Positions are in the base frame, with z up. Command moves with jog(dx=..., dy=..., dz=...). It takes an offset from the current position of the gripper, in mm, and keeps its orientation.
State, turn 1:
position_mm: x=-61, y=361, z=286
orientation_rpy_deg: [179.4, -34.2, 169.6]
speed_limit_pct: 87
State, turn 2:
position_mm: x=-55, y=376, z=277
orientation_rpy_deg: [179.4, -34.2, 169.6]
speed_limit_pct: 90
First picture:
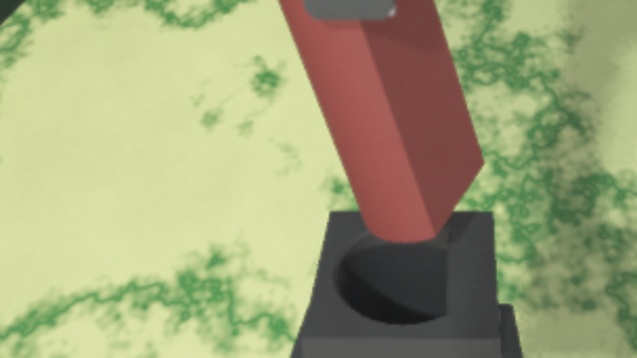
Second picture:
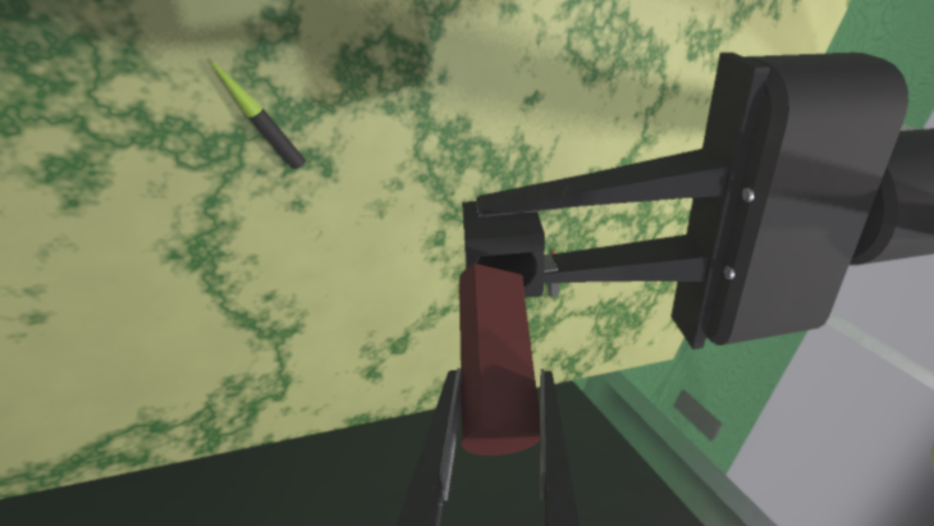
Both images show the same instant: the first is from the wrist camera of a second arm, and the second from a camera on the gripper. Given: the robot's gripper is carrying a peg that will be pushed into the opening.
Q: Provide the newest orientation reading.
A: [179.4, -34.2, 169.6]

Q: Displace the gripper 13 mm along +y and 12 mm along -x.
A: jog(dx=-12, dy=13, dz=0)

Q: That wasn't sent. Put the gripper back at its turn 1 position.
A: jog(dx=-6, dy=-15, dz=9)
